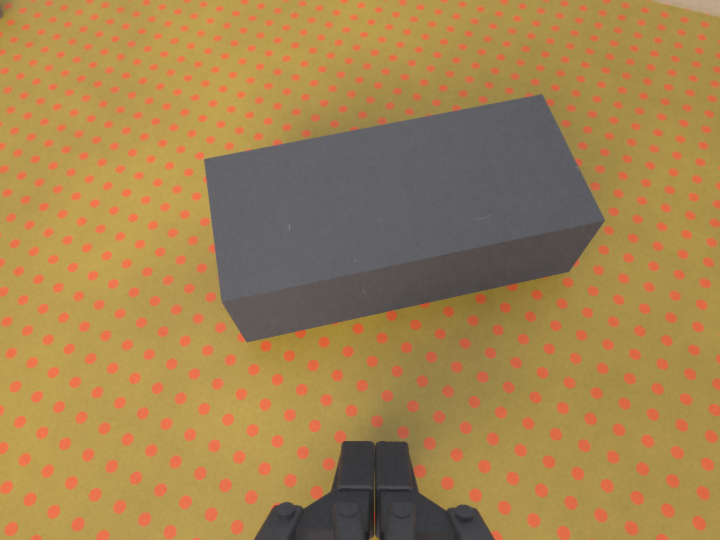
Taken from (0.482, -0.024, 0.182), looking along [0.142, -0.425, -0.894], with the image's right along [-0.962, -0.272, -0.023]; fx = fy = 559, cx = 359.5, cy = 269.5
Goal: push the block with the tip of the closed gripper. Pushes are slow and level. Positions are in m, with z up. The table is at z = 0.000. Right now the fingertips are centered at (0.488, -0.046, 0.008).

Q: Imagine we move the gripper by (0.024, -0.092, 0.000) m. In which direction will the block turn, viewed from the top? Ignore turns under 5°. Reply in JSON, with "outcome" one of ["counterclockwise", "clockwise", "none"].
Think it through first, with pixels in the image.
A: The push goes from (374, 464) to (375, 197).
In the image, it goes mostly up.
The center of mass is at (394, 218). Projected to the push's height, it's at (393, 232).
The push's line passes left of the center of mass.
Pushing up, left of the center of mass, turns it clockwise.
Answer: {"outcome": "clockwise"}
